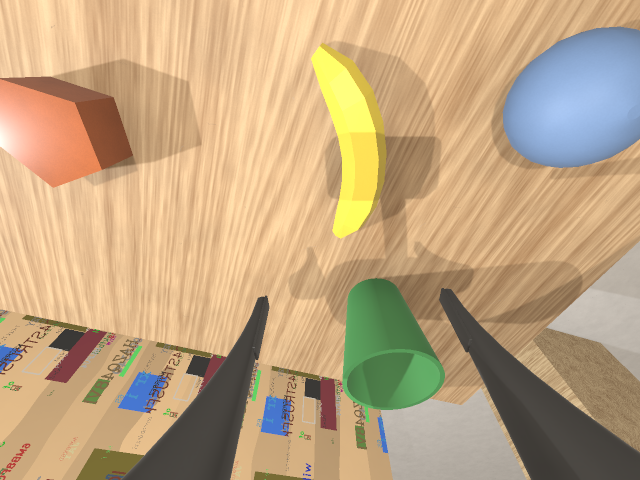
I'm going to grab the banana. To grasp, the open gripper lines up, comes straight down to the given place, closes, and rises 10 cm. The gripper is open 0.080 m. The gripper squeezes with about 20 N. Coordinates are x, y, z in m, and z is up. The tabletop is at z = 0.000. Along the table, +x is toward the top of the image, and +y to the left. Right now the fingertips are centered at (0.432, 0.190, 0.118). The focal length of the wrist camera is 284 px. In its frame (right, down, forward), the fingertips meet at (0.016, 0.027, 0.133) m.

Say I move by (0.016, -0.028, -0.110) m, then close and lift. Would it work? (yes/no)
yes
